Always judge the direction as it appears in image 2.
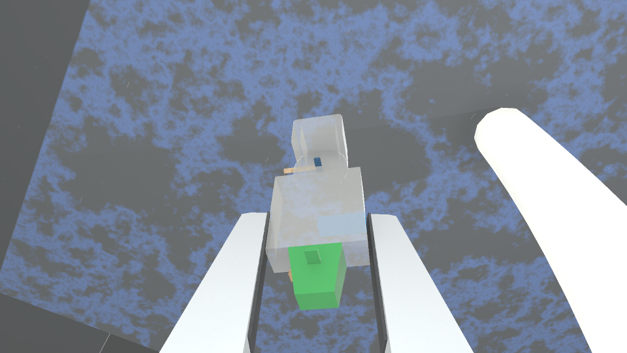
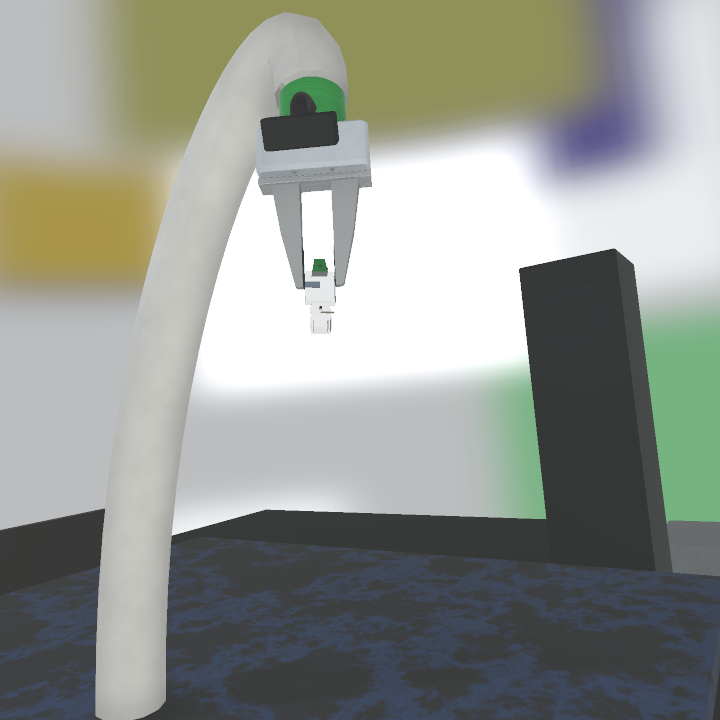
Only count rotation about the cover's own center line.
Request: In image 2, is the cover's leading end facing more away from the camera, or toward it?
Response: toward

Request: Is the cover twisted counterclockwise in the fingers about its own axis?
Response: no

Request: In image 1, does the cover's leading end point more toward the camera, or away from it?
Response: away
